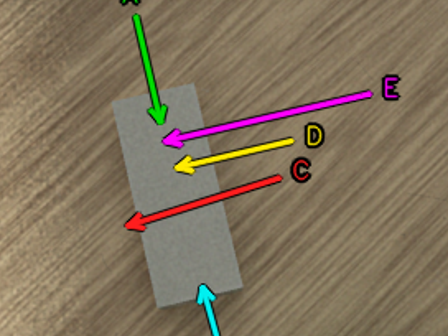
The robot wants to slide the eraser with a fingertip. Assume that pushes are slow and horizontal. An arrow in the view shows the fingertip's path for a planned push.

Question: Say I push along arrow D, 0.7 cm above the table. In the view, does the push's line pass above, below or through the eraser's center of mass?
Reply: Above it

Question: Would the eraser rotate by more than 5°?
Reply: Yes
